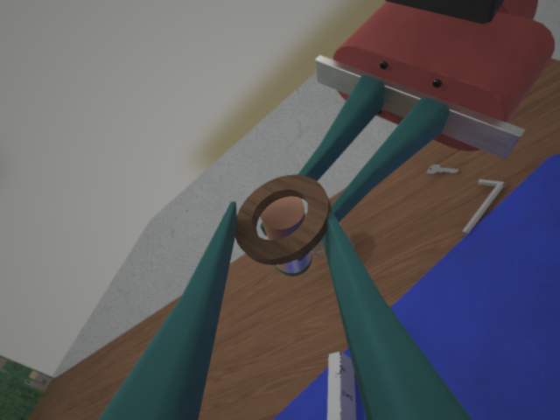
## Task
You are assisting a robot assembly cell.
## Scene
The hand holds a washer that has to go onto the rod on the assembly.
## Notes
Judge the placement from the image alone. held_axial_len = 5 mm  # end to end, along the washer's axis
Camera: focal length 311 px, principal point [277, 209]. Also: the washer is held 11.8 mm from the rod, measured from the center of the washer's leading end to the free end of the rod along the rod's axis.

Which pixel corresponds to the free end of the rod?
[281, 209]

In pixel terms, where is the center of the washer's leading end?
[283, 220]

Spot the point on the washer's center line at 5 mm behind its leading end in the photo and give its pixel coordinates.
[278, 213]

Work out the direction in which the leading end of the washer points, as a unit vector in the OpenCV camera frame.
[0.40, 0.57, 0.71]

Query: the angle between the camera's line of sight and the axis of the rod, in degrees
33.2°

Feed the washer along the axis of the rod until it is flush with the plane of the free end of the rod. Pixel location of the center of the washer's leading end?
[286, 233]

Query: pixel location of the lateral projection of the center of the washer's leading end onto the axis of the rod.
[278, 195]

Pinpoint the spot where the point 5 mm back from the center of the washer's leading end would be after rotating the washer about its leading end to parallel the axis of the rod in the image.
[282, 214]

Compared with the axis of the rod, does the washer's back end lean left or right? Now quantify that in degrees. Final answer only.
Left, 14.7°

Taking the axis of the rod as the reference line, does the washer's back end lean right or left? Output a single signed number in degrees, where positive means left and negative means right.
14.7

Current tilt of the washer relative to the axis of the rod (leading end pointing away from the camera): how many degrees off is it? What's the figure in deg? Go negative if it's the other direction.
-8.8

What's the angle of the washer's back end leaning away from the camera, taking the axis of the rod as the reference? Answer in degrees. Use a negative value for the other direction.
8.8

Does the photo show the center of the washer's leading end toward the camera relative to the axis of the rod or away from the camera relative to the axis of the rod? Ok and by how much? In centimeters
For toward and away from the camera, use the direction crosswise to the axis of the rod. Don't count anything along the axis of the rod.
Toward, 1.3 cm
